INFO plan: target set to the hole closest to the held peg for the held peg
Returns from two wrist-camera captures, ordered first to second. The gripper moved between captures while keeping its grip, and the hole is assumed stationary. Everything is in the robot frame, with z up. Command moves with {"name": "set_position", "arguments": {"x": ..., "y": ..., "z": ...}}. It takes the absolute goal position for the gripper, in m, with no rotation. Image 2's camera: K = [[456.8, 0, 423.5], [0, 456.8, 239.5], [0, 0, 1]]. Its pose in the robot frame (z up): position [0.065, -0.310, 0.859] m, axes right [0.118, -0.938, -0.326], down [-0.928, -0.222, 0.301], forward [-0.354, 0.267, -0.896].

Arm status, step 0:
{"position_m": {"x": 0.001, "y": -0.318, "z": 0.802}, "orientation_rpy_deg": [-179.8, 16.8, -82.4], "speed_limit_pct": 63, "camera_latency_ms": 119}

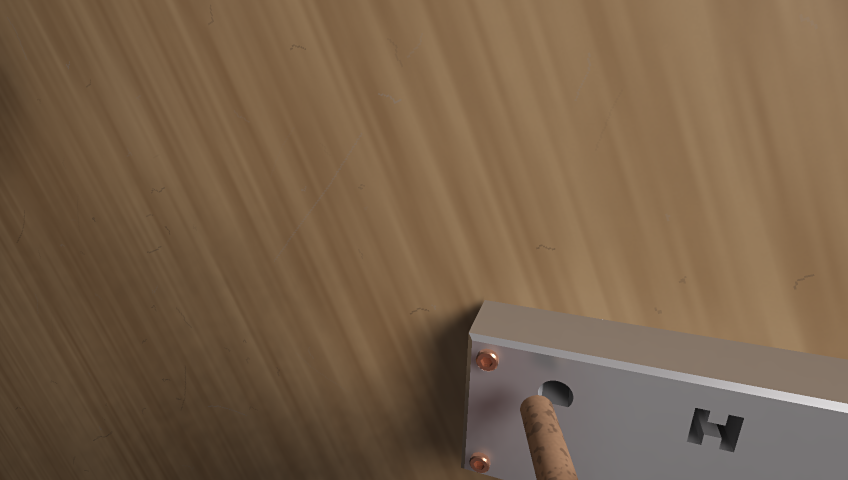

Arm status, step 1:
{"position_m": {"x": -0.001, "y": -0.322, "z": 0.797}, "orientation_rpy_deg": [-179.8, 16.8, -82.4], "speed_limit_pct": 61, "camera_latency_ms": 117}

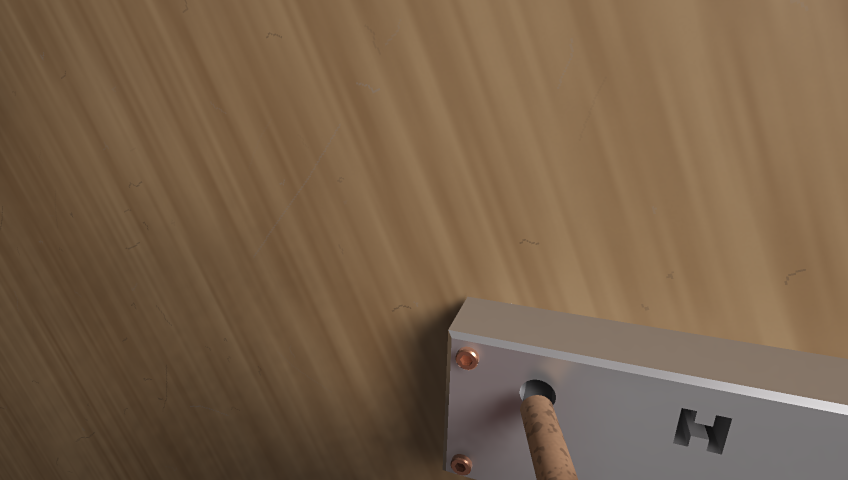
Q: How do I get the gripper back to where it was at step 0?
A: {"name": "set_position", "arguments": {"x": 0.001, "y": -0.318, "z": 0.802}}

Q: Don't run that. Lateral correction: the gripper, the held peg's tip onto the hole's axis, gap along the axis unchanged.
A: {"name": "set_position", "arguments": {"x": -0.001, "y": -0.322, "z": 0.797}}
